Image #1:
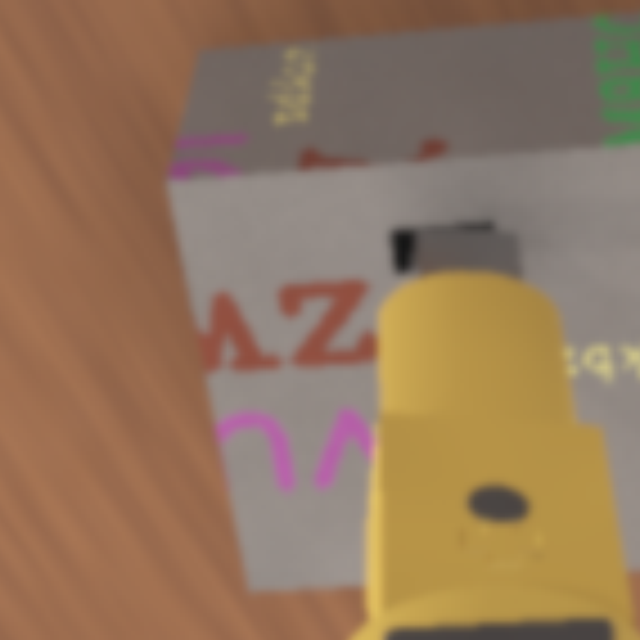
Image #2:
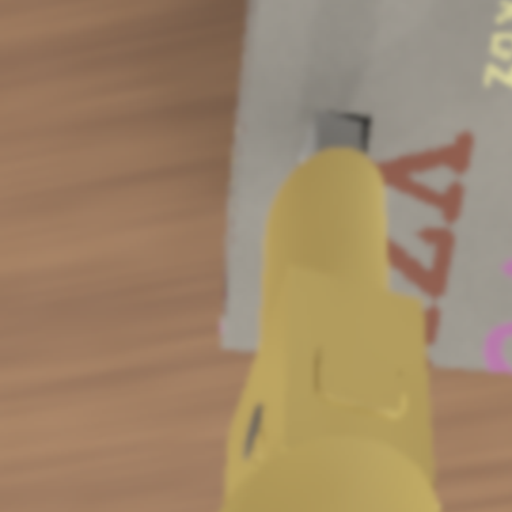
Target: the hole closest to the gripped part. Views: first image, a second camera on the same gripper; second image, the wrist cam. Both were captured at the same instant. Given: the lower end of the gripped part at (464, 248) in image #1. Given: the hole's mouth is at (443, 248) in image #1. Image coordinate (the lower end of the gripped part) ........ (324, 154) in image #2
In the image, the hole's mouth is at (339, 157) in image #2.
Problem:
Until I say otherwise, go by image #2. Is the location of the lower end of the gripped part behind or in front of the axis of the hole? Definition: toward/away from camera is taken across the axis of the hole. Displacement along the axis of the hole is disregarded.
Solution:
in front
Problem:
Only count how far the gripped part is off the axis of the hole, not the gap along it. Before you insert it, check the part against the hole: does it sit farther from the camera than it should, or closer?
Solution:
Closer
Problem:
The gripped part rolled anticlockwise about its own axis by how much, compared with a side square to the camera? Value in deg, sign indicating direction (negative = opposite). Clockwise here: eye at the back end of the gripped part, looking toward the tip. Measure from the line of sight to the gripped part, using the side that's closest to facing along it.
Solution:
-17
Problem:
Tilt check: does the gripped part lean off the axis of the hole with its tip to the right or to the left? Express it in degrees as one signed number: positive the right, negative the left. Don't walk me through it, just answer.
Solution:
+1
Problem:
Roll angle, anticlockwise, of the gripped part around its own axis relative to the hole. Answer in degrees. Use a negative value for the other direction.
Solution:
-11
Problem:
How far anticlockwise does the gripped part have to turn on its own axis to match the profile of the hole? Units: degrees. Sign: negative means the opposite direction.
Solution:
+11
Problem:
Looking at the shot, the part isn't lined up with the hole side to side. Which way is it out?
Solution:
Left
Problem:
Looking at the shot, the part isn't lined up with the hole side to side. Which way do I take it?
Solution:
Right
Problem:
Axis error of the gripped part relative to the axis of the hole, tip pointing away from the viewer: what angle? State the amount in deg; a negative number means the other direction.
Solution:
+3
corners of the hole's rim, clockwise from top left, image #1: (388, 229), (494, 221), (498, 267), (394, 274)
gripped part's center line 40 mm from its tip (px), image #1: (491, 579)
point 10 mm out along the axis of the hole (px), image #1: (441, 319)
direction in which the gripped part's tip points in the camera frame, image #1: [0.00, -0.59, 0.81]
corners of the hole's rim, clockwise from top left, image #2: (319, 111), (372, 115), (359, 201), (308, 196)
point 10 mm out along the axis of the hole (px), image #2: (342, 226)
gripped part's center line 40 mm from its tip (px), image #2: (322, 465)
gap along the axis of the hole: 2.6 mm
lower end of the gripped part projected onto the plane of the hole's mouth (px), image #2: (324, 137)
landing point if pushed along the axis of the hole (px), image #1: (464, 230)
